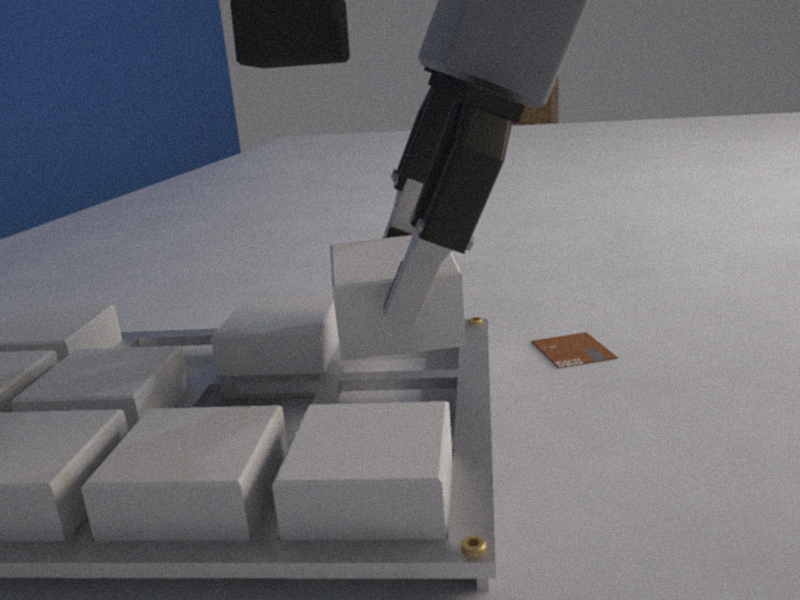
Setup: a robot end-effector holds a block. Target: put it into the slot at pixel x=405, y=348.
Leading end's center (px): (397, 328)
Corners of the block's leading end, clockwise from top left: (340, 311), (444, 299), (462, 346), (344, 360)
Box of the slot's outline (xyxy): [343, 326, 460, 372]
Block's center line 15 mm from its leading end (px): (394, 292)
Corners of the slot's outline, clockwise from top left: (360, 330), (460, 326), (458, 369), (343, 372)
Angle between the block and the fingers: 26°
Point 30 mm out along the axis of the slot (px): (400, 281)
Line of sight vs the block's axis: 64°
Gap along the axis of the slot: 19.8 mm
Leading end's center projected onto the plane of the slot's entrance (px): (401, 374)
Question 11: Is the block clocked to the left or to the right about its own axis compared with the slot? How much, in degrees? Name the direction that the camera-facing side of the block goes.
11° right
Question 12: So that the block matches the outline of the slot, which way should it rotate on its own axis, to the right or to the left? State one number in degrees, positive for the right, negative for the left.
-11
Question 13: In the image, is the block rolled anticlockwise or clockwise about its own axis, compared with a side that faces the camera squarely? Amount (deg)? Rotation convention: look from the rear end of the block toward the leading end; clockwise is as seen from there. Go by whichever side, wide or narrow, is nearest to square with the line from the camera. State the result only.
3° anticlockwise
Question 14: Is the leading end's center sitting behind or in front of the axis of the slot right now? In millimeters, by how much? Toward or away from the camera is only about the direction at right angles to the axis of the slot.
26.6 mm in front
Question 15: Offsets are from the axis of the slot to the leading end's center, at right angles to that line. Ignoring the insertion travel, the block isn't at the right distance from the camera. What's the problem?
It's too close to the camera.
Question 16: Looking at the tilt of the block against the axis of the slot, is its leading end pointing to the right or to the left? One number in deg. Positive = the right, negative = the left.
0
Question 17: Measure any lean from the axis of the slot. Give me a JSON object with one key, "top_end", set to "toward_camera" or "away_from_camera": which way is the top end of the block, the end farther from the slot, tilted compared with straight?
{"top_end": "toward_camera"}
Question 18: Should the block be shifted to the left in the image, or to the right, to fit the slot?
It should be shifted to the right.
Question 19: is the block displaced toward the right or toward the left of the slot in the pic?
toward the left
